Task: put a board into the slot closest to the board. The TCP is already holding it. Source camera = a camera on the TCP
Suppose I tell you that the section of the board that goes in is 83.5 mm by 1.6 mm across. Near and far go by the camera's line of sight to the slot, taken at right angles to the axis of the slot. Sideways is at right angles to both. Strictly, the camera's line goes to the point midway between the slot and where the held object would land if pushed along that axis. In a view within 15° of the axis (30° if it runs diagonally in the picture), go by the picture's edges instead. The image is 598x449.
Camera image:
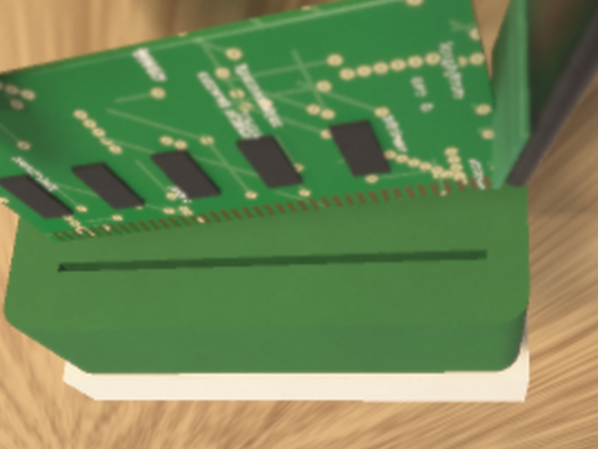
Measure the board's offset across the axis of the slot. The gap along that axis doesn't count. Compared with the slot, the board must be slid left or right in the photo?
Left
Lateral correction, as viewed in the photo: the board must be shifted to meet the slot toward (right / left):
Left
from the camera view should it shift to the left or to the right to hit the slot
to the left
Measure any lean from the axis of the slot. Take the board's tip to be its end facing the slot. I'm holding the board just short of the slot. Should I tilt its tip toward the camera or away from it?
Away from the camera.
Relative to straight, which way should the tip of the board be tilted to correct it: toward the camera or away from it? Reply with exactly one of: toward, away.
away
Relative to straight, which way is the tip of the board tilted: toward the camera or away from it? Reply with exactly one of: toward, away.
toward
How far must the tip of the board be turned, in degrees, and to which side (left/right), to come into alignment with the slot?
7 degrees, left
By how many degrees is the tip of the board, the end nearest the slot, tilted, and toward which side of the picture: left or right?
7° to the right
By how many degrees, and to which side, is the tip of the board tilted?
7° to the right
